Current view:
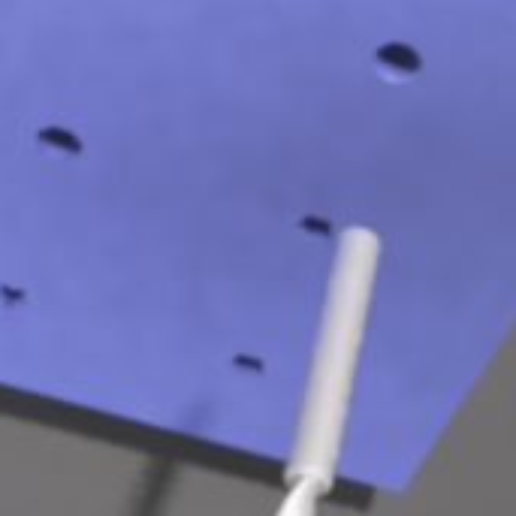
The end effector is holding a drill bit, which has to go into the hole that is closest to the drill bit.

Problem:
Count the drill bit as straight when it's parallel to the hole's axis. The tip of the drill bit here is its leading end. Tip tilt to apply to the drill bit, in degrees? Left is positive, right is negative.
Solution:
+2°

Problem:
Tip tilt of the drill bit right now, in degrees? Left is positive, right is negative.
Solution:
-2°

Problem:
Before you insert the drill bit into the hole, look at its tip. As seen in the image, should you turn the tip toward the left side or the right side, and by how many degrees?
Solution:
The left side, 2 degrees

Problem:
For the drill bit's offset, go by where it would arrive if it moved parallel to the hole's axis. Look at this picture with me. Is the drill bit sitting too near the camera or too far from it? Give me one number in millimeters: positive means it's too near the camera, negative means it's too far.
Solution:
-2.1 mm

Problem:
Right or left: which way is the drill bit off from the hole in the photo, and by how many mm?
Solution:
Left, 0.9 mm

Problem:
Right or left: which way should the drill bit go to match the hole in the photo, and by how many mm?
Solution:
Right, 0.9 mm

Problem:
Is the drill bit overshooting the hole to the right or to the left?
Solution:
left
